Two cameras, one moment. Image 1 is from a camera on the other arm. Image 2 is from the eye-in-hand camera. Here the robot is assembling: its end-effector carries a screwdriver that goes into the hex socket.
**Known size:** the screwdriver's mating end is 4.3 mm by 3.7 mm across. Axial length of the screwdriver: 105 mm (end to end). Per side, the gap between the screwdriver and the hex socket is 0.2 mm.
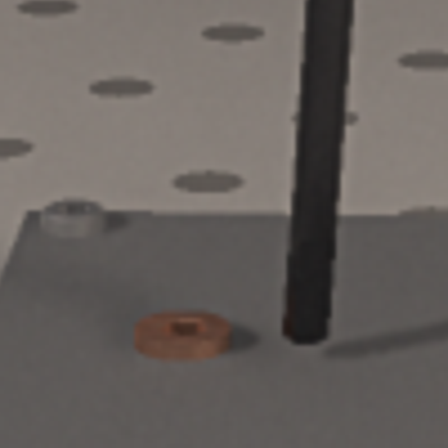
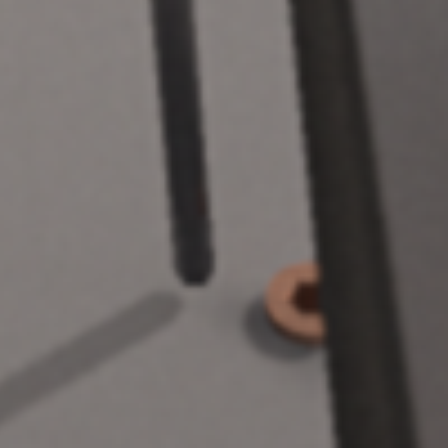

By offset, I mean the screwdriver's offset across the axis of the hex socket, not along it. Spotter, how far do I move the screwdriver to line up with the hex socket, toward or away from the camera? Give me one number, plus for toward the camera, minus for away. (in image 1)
-4 mm
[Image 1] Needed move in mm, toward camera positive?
-4 mm
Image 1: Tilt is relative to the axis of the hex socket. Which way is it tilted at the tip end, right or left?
left
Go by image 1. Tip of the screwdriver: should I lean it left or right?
Right.
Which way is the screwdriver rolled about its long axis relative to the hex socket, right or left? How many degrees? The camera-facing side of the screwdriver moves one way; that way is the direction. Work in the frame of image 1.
Unclear from this view: probably between 28° left and 3° right. A closer look or another angle would help.
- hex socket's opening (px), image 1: (182, 326)
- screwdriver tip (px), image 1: (305, 338)
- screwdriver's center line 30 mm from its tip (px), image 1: (328, 17)
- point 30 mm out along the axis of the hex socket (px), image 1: (182, 8)
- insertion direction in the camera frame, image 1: [0.02, 0.88, 0.47]
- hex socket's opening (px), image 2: (310, 297)
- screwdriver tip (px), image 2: (194, 273)
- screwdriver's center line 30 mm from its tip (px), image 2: (176, 54)
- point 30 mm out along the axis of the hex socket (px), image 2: (317, 75)
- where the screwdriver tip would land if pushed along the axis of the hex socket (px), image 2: (194, 275)
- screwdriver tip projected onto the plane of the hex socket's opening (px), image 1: (305, 341)
